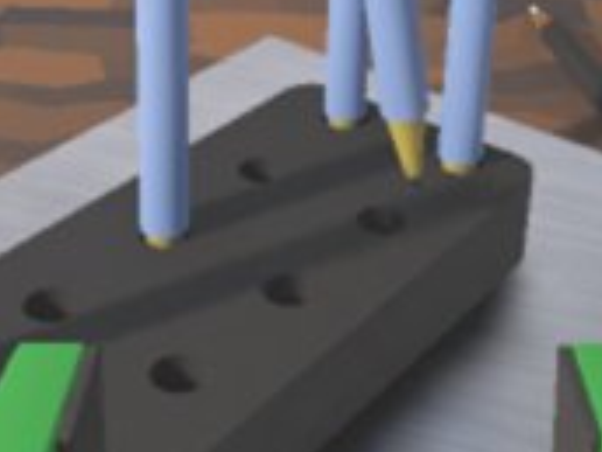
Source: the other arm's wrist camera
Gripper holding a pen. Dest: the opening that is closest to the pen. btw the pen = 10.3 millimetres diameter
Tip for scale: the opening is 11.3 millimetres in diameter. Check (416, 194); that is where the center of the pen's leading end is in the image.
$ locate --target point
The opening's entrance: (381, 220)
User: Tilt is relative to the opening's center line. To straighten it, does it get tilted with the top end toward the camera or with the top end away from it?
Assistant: Top away
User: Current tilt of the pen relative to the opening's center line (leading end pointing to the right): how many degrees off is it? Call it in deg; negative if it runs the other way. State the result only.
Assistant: 9
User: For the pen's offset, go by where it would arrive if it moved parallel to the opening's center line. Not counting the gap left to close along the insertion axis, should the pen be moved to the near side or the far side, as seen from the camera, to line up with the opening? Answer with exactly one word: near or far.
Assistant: far
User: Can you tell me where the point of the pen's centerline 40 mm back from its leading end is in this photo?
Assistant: (395, 34)
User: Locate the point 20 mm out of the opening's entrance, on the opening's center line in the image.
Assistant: (386, 140)
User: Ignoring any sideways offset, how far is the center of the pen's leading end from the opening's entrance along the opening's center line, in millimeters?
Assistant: 9.5 mm
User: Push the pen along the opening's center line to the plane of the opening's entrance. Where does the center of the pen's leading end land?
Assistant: (413, 231)
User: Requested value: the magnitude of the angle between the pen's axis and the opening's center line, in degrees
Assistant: 11°
